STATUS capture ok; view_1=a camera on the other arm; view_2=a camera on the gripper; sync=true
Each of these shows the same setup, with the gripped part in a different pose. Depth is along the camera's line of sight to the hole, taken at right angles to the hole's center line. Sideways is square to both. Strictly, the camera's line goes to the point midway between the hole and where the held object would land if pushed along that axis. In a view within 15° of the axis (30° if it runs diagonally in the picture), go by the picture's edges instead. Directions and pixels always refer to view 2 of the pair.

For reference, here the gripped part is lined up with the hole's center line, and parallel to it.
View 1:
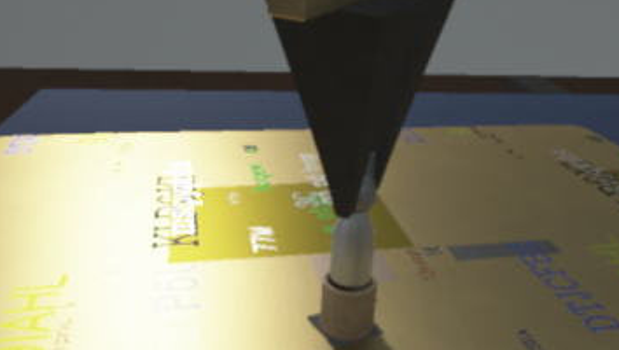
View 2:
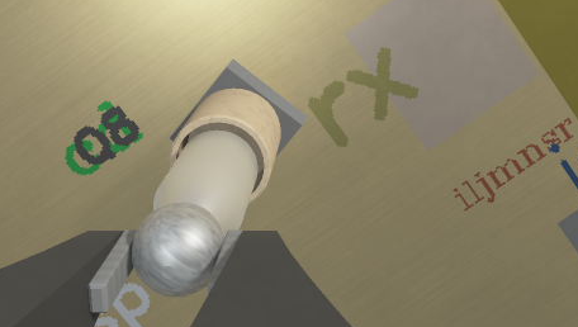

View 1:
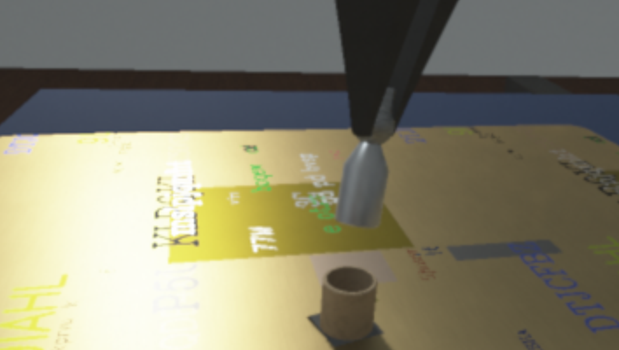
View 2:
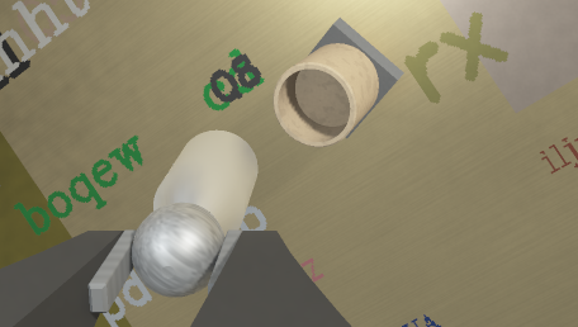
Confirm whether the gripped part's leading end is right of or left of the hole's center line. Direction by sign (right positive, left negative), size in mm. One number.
-8.8
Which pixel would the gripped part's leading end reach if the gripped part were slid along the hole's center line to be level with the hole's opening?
[275, 120]
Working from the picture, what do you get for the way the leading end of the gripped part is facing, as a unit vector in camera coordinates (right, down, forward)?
[0.00, -0.21, 0.98]

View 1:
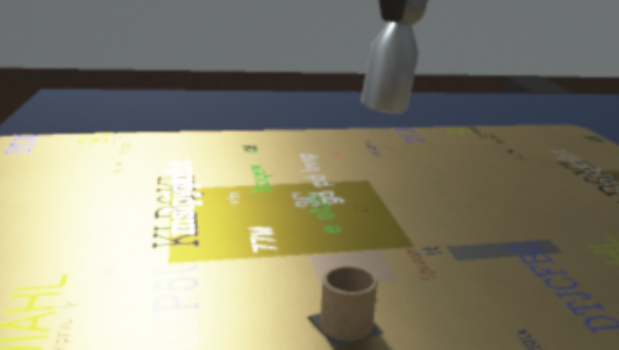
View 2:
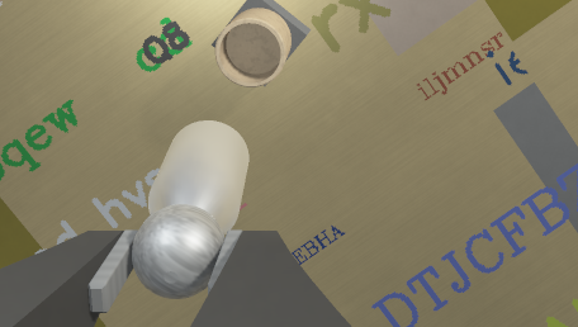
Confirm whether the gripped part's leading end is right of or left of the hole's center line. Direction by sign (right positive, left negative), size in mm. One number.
1.1
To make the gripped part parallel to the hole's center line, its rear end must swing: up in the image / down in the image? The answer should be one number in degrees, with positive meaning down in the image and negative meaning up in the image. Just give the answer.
-5
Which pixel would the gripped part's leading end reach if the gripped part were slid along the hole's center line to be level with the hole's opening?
[254, 74]
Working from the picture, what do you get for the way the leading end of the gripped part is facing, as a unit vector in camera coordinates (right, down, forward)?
[-0.05, -0.28, 0.96]

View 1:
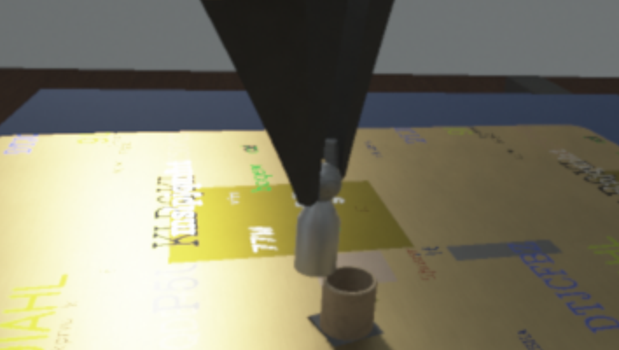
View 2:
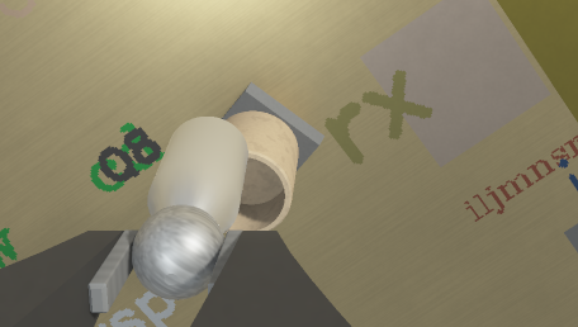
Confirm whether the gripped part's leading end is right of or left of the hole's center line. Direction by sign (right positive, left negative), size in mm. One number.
-8.6
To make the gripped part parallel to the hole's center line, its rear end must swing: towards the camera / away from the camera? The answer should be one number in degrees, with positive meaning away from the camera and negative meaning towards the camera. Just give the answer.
1
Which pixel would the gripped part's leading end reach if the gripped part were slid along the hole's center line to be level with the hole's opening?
[212, 142]
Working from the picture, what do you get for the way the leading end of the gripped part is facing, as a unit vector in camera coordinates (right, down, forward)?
[-0.05, -0.31, 0.95]
